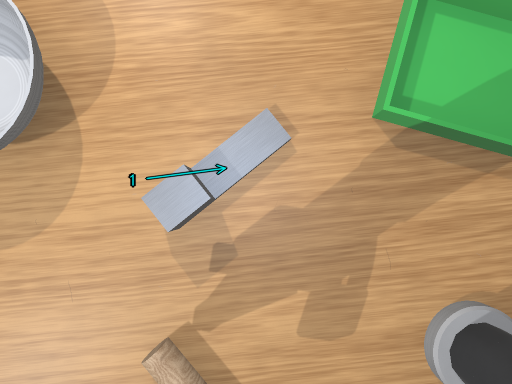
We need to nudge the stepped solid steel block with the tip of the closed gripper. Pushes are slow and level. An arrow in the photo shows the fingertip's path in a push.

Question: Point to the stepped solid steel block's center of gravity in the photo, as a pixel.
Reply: (202, 182)
